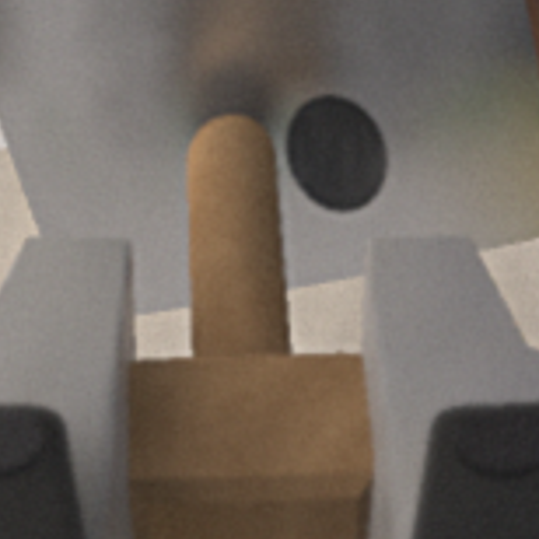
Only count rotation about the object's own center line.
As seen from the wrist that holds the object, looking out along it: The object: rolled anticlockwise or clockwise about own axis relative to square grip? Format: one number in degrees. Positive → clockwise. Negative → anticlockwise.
0.2
